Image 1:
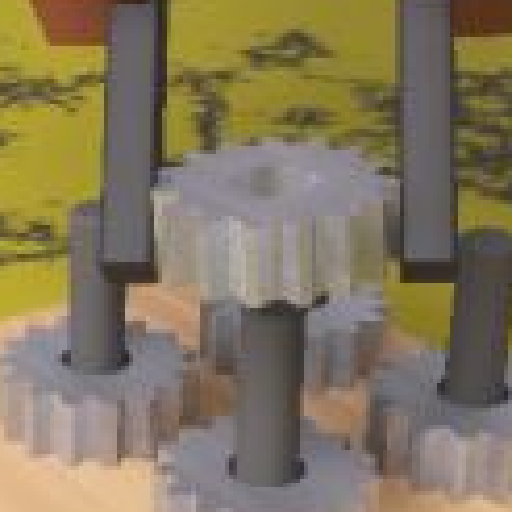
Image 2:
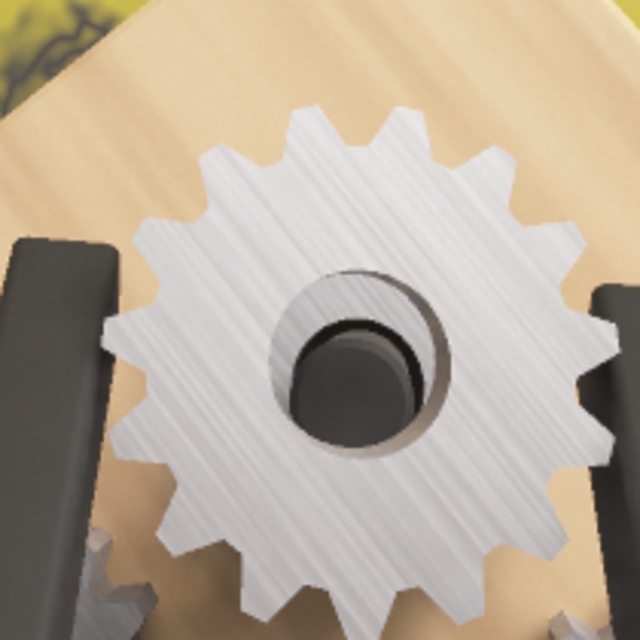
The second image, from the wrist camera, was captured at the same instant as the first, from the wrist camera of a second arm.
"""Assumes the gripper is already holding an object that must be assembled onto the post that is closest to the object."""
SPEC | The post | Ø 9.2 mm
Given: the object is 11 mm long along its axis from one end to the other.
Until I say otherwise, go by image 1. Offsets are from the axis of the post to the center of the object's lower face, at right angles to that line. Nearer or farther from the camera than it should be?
nearer
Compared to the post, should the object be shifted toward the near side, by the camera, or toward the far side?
Toward the far side, 3 mm.
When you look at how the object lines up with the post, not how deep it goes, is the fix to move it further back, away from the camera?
Yes
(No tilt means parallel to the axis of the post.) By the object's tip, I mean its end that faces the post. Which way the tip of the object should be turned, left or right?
It should be turned to the left.
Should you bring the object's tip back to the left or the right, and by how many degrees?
The left, 4°
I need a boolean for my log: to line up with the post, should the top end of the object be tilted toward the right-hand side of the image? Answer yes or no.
yes
